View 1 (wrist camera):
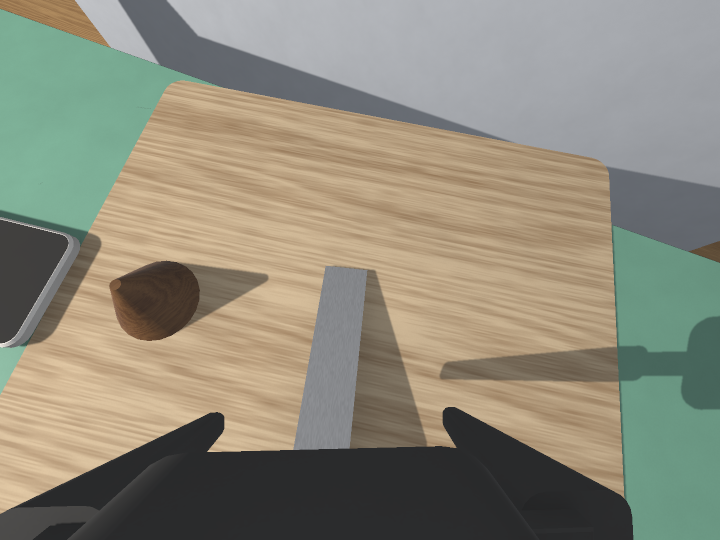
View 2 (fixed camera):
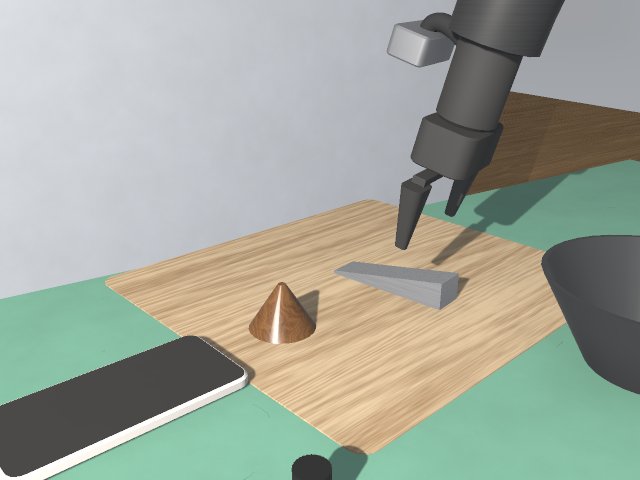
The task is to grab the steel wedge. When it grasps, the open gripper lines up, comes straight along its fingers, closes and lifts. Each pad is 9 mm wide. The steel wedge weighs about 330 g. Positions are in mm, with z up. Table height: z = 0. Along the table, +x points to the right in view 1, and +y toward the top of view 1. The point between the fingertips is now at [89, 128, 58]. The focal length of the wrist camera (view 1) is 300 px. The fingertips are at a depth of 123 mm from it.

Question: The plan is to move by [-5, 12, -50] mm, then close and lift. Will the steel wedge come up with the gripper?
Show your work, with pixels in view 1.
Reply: Open fingertips: [254, 384] and [408, 381]
Their height above the table: 7 mm
Way in: clear.
The fingers overlap it by 12 mm from their tips.
Width at the pads: 28 mm
Once gripped, the pads press on it about 5° from head-on.
Weight: about 330 g
Center of mass: [331, 380]
The pads can hold that.
Answer: Yes
